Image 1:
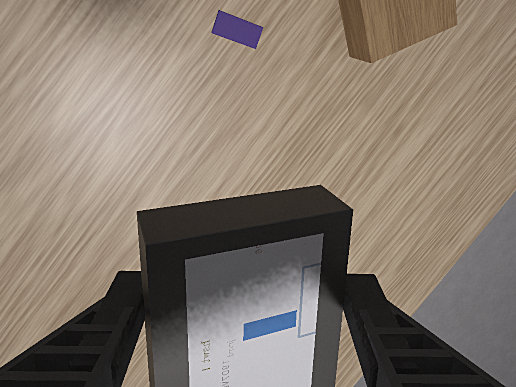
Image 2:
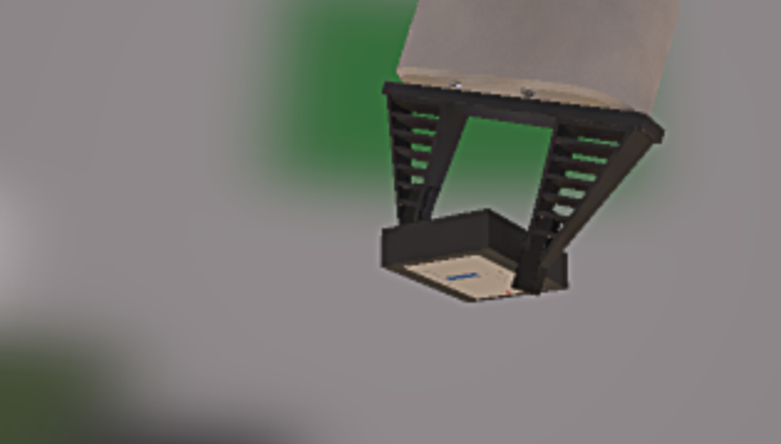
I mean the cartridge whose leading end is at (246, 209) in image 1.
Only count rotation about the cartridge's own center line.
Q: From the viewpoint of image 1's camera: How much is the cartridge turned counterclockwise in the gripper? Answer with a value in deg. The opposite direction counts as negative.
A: 21
